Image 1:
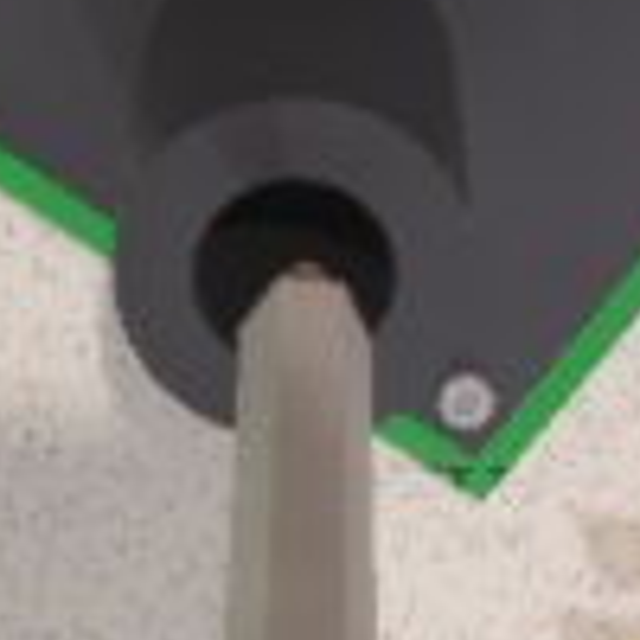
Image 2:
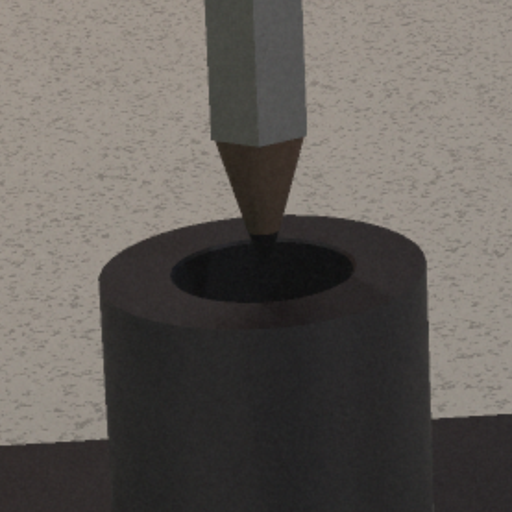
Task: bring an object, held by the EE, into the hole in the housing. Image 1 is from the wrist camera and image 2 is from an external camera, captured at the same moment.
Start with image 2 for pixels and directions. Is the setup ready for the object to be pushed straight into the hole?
Yes. It's lined up and straight, so guide it straight in.
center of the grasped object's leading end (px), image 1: (306,263)
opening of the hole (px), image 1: (294,276)
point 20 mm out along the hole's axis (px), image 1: (293,379)
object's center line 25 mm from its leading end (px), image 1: (304,396)
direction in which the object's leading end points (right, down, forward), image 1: [0.00, -0.59, 0.80]
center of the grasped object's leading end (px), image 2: (265,262)
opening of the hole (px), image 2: (263,269)
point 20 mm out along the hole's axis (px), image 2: (255,73)
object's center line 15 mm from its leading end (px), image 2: (258,117)
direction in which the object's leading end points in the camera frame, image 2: [-0.01, 0.96, 0.26]
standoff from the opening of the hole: 0.2 mm
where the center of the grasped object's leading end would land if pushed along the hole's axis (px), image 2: (265,263)
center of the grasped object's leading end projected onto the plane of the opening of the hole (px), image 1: (306,263)
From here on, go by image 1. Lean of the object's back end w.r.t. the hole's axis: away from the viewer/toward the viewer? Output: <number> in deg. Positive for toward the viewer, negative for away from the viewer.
0
